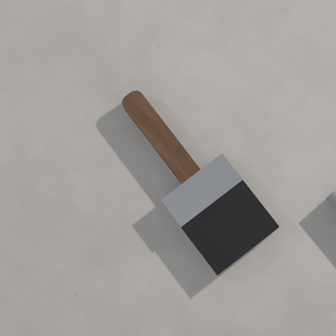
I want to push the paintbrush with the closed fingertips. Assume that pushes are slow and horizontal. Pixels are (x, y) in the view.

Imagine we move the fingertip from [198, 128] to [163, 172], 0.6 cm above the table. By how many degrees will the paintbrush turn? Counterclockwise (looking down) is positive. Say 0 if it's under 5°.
28

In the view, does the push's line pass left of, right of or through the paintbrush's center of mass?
Left of it

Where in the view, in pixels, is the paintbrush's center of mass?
[200, 188]

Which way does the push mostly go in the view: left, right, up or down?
down
